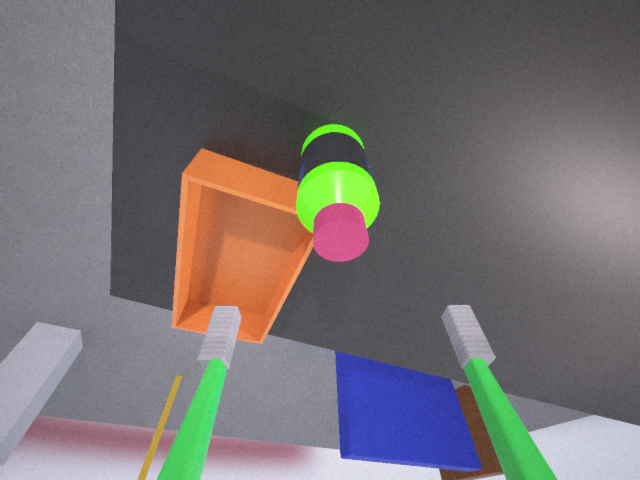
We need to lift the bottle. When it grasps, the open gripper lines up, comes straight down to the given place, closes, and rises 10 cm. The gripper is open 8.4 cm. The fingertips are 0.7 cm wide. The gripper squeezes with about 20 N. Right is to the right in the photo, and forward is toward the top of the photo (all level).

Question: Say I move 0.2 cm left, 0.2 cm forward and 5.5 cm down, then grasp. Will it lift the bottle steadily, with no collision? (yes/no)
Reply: yes

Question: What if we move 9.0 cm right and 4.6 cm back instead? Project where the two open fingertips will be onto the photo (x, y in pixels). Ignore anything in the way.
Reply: (429, 360) and (587, 359)

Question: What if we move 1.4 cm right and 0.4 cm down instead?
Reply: (274, 303) and (472, 302)
